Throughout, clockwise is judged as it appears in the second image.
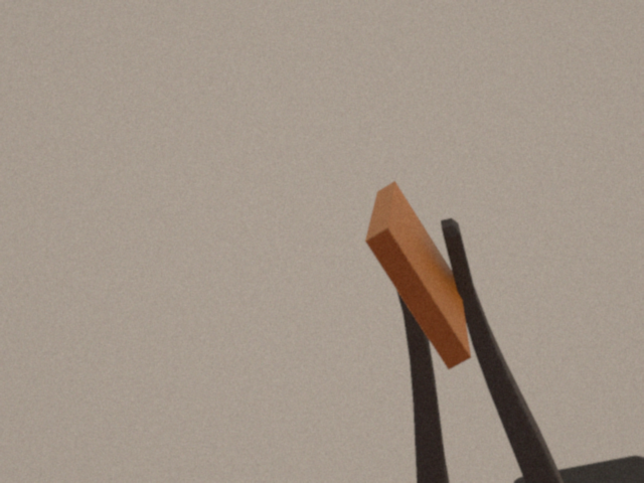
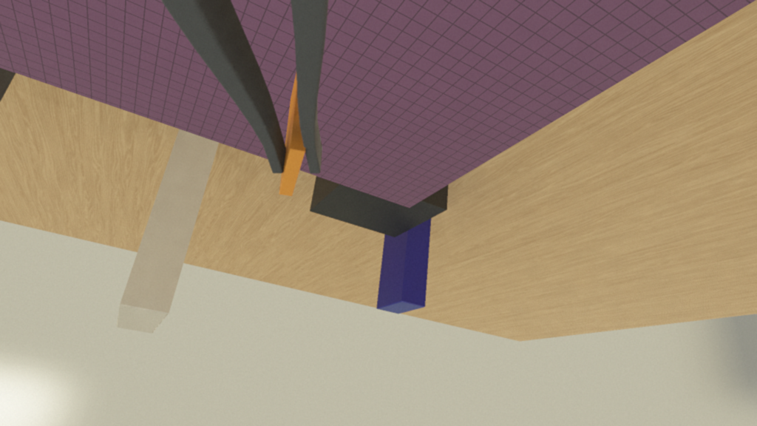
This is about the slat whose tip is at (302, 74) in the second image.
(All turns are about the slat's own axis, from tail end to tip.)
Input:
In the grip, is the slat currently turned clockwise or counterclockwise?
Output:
clockwise
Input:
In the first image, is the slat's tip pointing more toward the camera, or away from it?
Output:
toward
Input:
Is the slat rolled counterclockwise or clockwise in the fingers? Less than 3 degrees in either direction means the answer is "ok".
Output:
clockwise
